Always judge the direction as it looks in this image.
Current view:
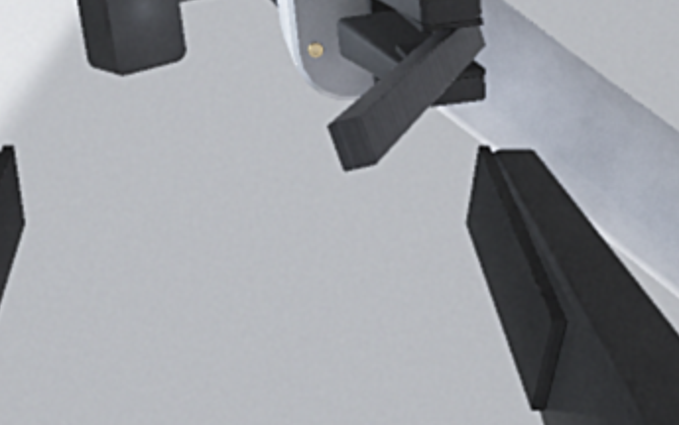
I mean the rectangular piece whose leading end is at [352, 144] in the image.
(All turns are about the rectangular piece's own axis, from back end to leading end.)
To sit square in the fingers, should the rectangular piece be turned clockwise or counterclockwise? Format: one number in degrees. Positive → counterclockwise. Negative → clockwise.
-15

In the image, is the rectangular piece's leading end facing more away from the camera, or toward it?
Toward

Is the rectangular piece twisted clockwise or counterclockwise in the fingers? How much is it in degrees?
Counterclockwise, 15°
